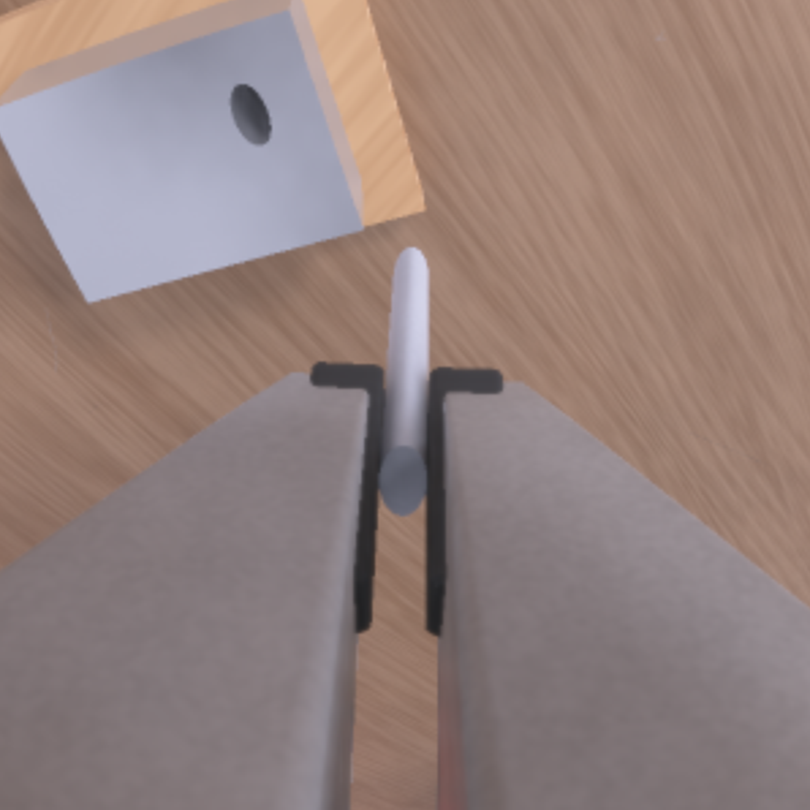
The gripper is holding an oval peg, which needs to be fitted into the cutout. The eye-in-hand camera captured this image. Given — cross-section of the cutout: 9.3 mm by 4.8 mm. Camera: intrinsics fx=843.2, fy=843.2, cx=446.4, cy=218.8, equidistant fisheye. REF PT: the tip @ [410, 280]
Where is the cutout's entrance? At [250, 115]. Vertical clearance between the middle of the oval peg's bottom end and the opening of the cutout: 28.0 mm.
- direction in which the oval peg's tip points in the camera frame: [-0.01, -0.48, 0.88]
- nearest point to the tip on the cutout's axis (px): [224, 225]
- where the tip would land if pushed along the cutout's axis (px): [396, 162]

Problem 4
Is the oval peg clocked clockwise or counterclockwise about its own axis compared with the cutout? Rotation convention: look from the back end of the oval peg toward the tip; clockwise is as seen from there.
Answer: clockwise

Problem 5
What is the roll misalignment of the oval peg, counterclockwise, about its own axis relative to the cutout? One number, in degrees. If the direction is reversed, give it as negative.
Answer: -17

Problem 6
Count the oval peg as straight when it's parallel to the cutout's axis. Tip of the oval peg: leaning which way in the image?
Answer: Right

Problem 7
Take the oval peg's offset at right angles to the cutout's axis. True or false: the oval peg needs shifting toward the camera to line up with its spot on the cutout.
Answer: True

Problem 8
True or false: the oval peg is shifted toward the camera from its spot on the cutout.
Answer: False

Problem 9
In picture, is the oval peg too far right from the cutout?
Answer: Yes
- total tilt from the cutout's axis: 6°
